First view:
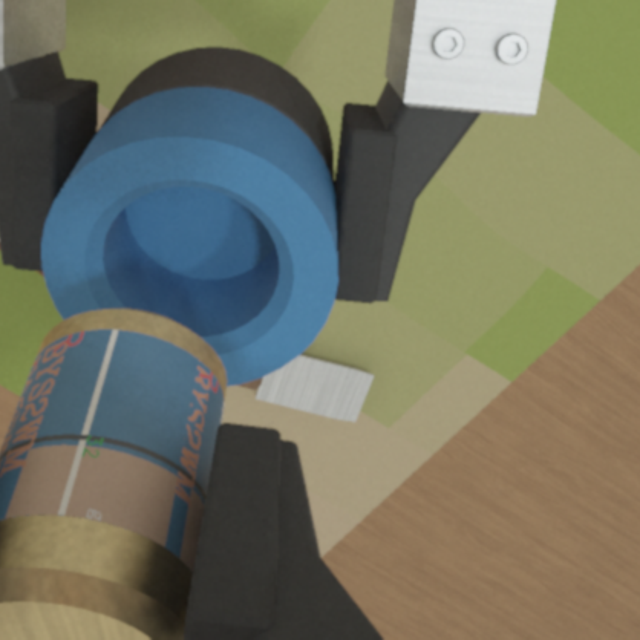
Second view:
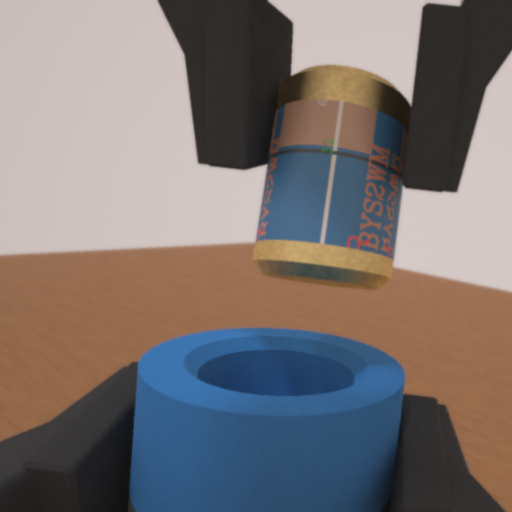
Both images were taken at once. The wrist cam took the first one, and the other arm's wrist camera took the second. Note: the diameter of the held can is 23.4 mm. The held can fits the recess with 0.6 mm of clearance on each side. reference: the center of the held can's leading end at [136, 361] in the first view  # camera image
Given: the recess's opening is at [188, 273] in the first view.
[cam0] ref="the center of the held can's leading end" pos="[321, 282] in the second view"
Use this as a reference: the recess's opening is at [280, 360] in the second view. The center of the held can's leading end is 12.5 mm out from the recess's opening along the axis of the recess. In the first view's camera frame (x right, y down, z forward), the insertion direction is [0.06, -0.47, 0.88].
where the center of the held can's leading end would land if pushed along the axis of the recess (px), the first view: [154, 302]

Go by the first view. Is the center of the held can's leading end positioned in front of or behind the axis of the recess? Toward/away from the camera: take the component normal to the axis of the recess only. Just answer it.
behind

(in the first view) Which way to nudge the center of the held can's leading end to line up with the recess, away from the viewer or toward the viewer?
toward
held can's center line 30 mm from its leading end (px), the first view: [72, 608]
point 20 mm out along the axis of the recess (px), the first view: [163, 370]
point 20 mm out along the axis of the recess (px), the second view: [292, 236]
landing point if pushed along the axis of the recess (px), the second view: [314, 354]

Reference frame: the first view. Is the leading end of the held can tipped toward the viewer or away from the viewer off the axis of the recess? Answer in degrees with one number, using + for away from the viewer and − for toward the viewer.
-11

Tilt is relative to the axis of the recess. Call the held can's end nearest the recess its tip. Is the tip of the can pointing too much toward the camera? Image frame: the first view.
Yes

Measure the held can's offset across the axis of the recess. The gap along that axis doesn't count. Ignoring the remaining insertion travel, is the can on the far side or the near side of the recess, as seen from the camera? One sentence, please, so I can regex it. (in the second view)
It is on the far side.

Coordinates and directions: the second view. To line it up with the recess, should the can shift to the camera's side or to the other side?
the camera's side
